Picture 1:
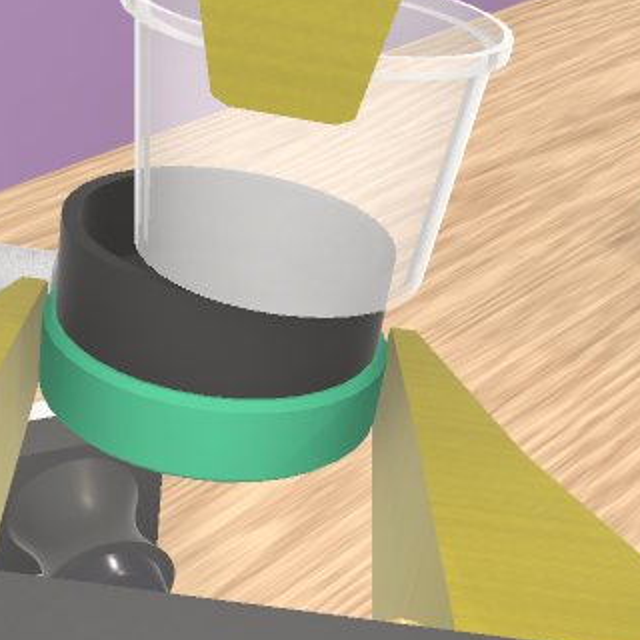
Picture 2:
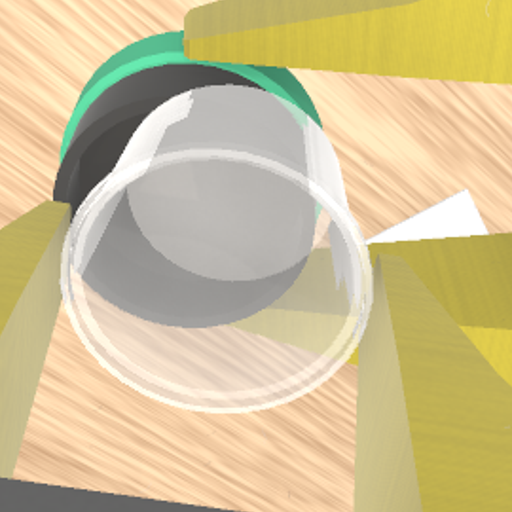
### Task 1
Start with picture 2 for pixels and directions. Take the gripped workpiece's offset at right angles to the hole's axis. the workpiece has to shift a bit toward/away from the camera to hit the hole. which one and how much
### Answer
away, 7.3 mm

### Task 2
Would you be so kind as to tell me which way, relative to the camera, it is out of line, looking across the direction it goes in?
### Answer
Toward the camera

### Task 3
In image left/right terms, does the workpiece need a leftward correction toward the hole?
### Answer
Yes

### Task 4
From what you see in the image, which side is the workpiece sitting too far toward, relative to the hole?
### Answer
The right

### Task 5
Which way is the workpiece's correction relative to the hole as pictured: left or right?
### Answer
Left
